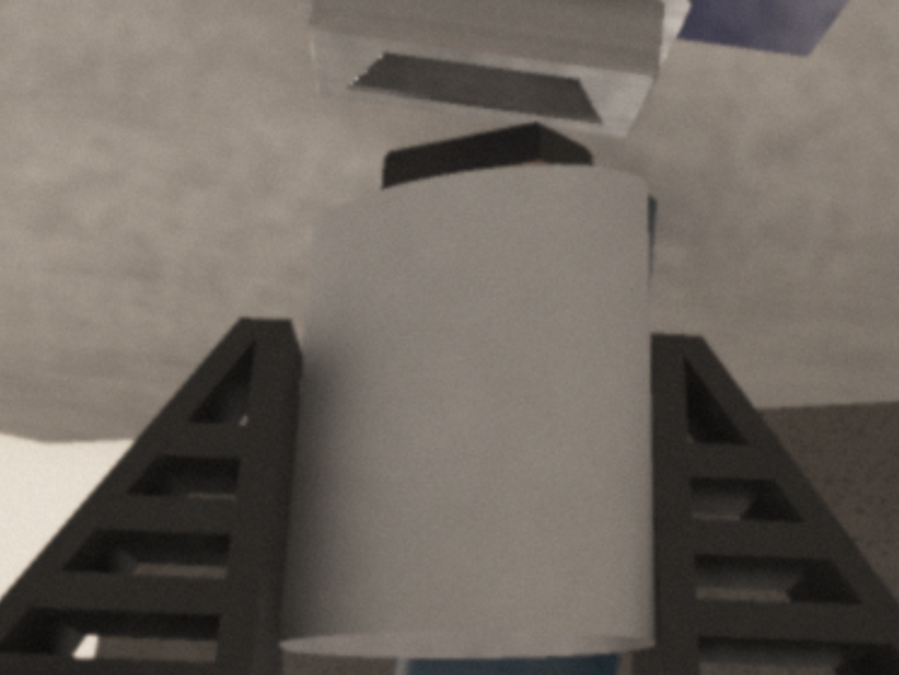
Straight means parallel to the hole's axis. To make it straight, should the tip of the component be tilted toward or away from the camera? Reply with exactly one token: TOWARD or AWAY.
TOWARD
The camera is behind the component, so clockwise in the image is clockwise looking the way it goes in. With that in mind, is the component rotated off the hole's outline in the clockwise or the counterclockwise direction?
It's rotated off in the counterclockwise direction.
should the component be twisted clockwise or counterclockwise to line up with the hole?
clockwise
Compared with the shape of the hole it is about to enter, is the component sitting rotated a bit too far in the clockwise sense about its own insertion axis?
No
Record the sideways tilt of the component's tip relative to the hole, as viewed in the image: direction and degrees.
Left, 5°
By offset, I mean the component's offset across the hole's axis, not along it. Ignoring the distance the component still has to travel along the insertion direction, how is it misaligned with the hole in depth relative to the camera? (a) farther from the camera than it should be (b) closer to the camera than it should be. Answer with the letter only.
b
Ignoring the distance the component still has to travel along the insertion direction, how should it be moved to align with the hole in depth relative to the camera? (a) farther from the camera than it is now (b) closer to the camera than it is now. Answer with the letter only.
a
